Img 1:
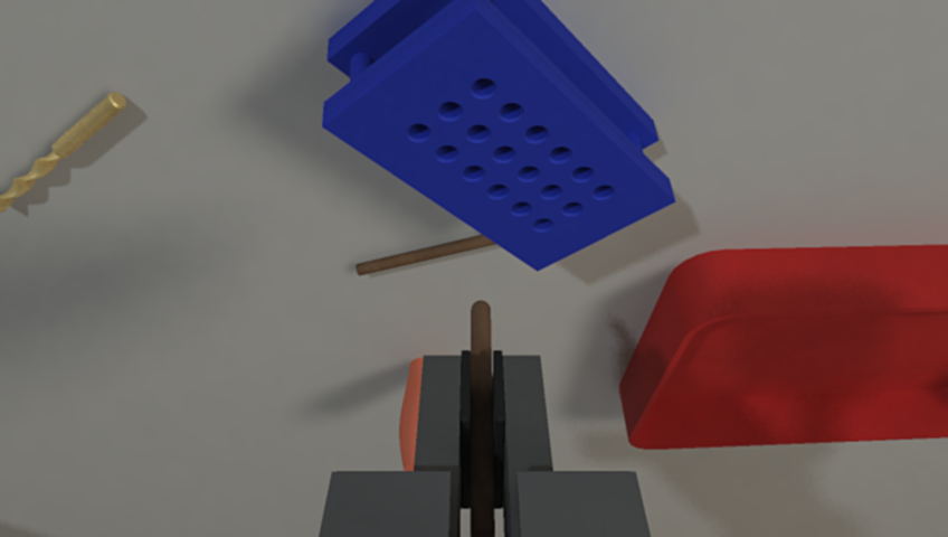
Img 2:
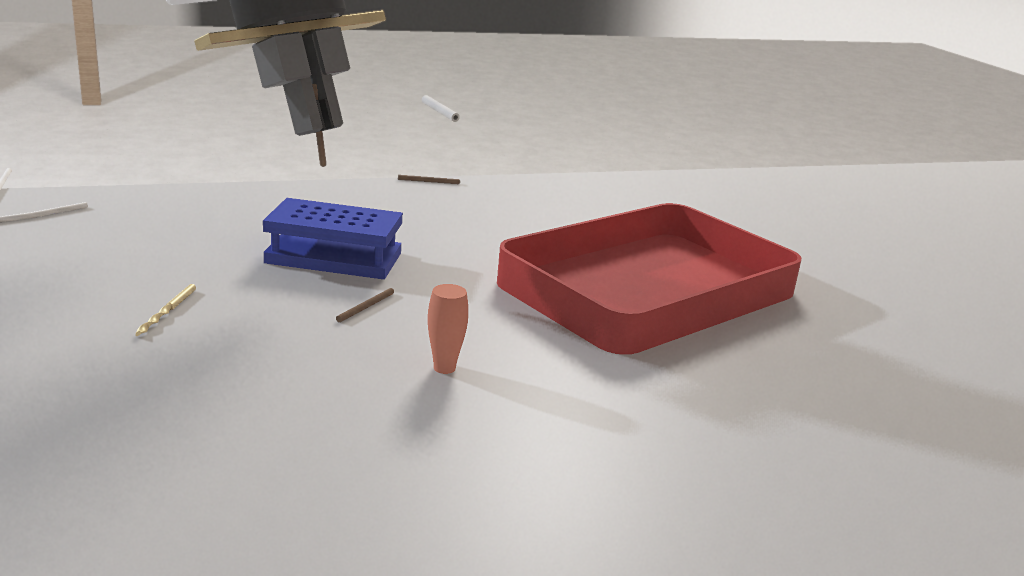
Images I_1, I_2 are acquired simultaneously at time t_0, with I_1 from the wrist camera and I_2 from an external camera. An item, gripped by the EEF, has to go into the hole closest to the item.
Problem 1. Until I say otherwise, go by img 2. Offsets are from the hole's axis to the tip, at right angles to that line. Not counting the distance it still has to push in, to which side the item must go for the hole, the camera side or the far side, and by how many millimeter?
To the far side, 1.1 mm.
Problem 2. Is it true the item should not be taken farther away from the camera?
No
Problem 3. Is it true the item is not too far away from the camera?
Yes
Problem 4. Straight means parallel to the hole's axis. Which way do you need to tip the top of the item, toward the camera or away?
toward
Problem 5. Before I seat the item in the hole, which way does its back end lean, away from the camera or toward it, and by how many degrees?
Away from the camera, by 5 degrees.
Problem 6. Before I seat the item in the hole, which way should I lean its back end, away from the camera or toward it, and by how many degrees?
Toward the camera, by 5 degrees.
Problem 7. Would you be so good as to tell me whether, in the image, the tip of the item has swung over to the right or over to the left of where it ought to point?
It has swung 7° over to the right.
